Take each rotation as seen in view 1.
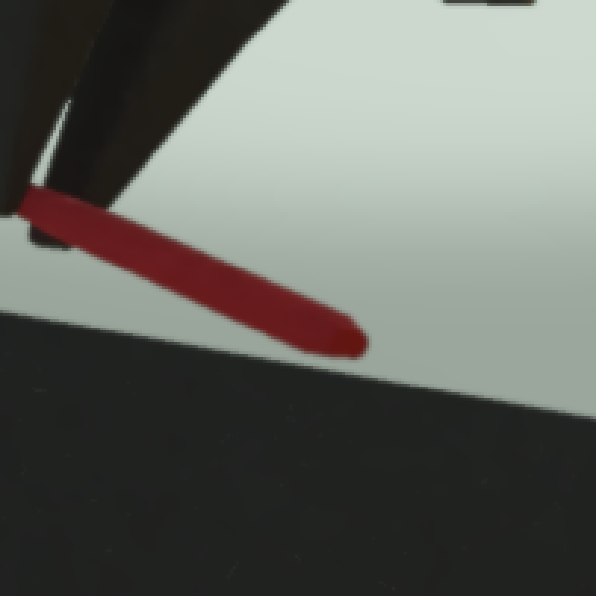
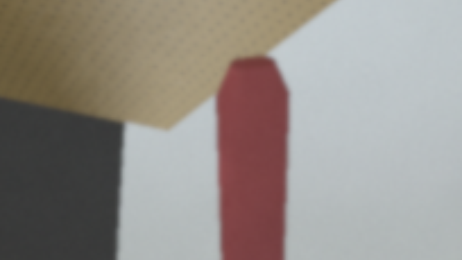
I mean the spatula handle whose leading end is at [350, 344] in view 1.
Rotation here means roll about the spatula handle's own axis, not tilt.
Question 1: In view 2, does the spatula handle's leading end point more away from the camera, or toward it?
Toward
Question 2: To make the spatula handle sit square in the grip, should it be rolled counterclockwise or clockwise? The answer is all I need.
Clockwise
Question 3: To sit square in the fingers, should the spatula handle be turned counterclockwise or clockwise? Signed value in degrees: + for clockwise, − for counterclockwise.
15
